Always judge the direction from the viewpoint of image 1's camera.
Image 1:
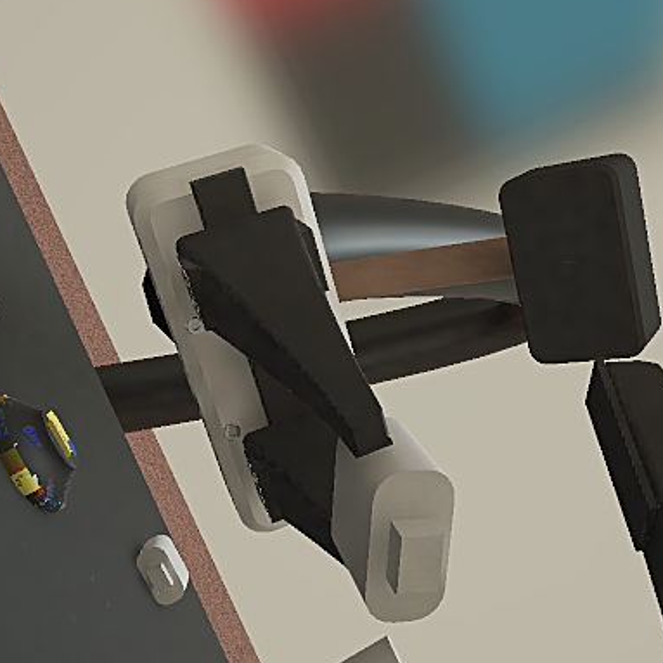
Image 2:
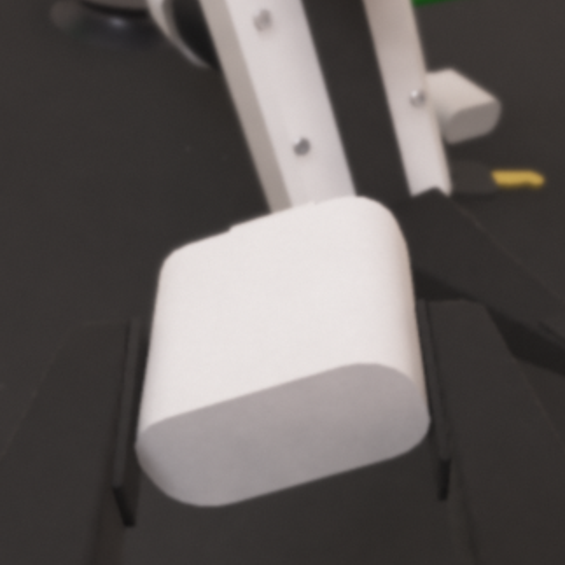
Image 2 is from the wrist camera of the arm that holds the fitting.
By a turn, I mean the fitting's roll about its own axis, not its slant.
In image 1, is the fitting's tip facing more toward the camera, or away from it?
toward
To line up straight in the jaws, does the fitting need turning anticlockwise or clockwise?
anticlockwise
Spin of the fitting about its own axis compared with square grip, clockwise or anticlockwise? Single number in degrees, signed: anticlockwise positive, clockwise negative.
-19
